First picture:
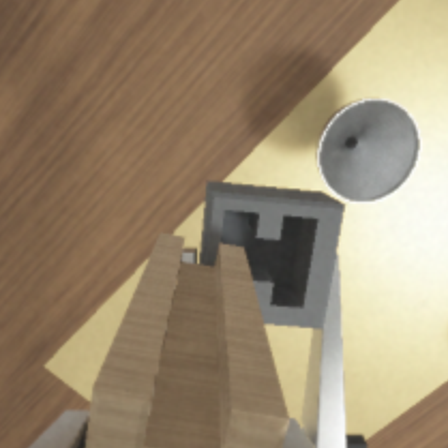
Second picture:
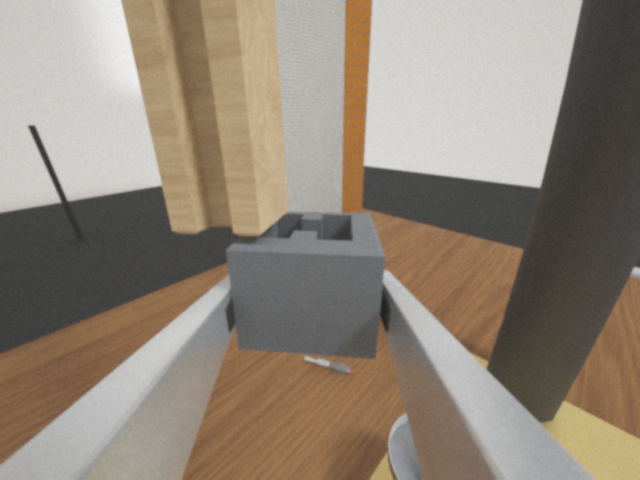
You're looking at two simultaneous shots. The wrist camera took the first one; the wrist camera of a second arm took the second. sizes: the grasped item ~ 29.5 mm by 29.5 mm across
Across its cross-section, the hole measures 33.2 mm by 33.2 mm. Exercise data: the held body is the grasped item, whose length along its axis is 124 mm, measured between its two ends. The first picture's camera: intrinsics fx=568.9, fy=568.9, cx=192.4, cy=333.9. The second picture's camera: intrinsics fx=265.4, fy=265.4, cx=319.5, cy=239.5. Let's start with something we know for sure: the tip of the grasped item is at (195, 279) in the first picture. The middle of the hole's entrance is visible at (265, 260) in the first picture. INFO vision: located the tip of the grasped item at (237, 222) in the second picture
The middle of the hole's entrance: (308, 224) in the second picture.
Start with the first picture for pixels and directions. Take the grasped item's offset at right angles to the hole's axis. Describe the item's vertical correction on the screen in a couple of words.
Move it up
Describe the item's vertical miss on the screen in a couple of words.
Too far down
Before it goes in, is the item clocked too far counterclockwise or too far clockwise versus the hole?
clockwise
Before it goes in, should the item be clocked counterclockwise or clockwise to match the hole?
counterclockwise
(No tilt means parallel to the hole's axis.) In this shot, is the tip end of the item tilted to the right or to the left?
It's tilted to the right.
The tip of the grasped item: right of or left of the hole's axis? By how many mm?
25 mm left
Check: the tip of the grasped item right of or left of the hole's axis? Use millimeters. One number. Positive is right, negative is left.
-25
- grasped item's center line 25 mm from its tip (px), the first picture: (193, 300)
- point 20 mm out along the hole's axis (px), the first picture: (272, 274)
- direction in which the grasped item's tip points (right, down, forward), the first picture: [0.03, -0.35, 0.94]
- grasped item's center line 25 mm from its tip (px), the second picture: (227, 149)
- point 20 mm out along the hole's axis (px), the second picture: (308, 171)
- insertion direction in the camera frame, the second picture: [0.00, 0.94, 0.34]
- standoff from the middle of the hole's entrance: 2 mm
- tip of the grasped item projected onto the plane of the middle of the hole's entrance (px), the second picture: (238, 229)
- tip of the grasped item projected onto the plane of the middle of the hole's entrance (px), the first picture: (195, 277)
